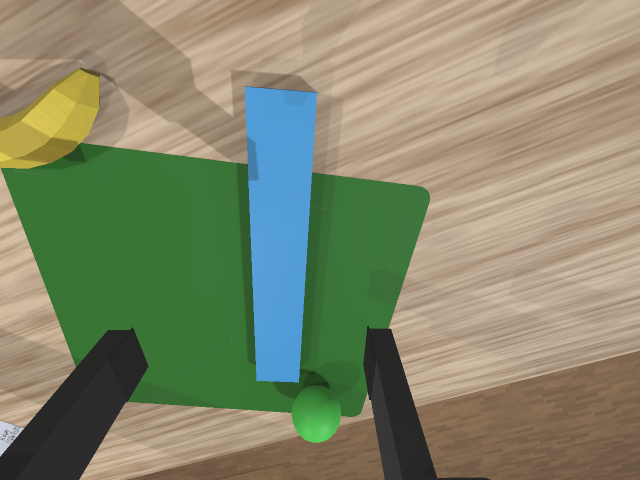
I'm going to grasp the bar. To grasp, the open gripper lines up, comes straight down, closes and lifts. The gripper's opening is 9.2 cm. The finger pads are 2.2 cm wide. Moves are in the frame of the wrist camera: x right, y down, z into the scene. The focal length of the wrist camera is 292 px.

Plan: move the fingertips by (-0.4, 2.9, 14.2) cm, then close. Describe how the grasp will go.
It's held firmly, and lifts cleanly.
